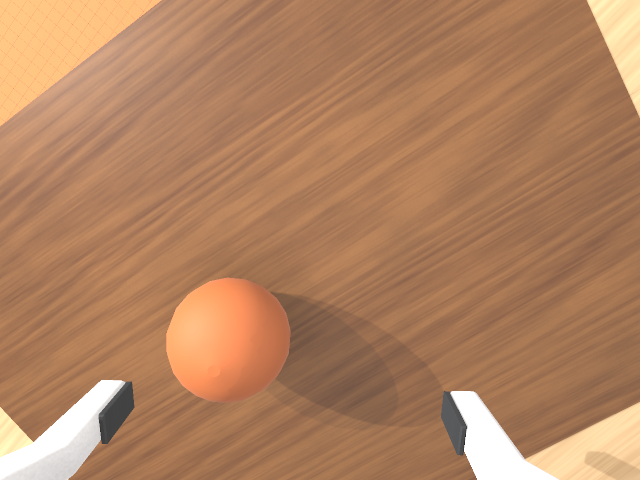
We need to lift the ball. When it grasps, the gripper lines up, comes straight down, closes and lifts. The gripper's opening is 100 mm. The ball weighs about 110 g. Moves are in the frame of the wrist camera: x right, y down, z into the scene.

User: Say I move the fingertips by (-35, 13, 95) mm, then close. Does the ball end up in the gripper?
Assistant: Yes.

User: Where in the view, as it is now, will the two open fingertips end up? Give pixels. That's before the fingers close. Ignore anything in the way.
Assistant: (152, 350) and (328, 356)

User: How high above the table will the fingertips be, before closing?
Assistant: 42 mm

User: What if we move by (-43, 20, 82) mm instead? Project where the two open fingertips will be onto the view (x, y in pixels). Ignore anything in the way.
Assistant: (125, 370) and (312, 376)

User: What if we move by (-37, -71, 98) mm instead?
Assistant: (151, 204) and (324, 209)

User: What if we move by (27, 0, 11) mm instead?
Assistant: (224, 381) and (507, 390)
